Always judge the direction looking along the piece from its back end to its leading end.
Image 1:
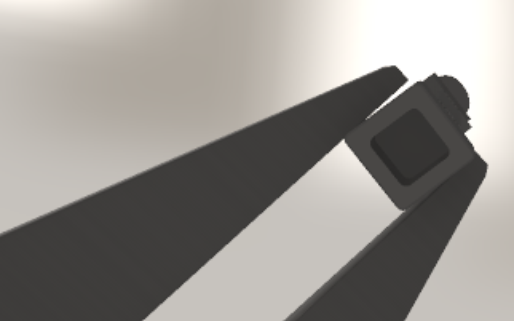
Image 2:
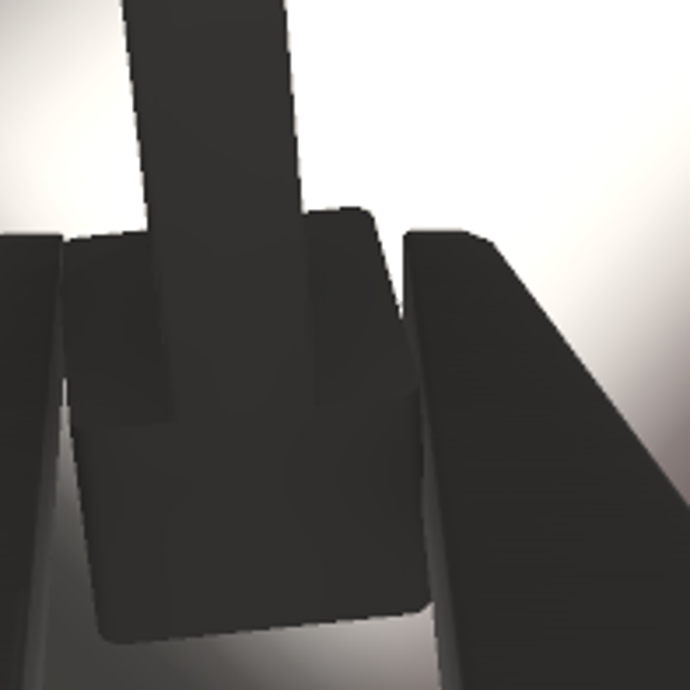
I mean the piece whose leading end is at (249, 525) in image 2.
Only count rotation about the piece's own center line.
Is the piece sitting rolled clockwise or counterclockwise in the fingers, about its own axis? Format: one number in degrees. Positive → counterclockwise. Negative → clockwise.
+5
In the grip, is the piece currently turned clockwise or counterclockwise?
Counterclockwise
